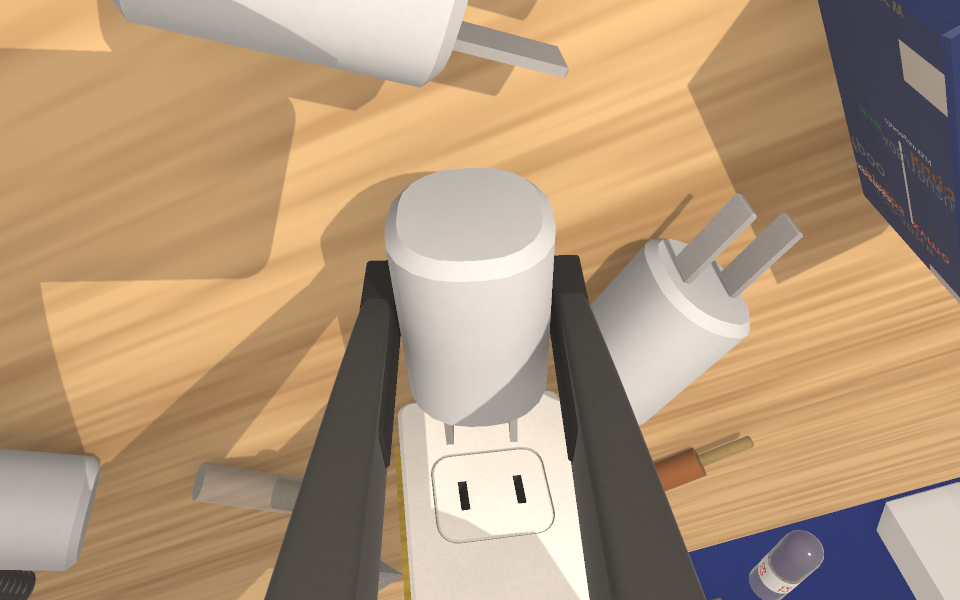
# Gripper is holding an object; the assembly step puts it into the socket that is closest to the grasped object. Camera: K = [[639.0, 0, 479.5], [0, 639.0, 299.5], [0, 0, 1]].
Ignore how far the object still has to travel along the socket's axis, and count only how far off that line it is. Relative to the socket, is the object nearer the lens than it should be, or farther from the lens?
Farther
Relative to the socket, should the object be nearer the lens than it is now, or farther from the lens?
Nearer
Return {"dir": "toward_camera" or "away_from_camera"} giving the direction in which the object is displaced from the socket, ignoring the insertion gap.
{"dir": "away_from_camera"}
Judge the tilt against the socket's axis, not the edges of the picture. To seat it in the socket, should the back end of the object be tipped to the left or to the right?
right
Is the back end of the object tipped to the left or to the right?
left
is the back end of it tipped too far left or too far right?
left
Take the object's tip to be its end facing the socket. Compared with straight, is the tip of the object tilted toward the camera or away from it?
The tip is tilted 3° toward the camera.
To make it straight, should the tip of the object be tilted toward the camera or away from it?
The tip should be tilted 3° away from the camera.
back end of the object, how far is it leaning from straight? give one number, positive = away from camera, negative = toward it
+3°
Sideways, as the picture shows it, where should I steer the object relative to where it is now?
Further right
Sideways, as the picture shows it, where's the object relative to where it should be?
Too far left
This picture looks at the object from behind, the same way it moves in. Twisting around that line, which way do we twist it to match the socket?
Counterclockwise.
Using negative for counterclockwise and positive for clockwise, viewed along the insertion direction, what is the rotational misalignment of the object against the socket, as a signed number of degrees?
+7°
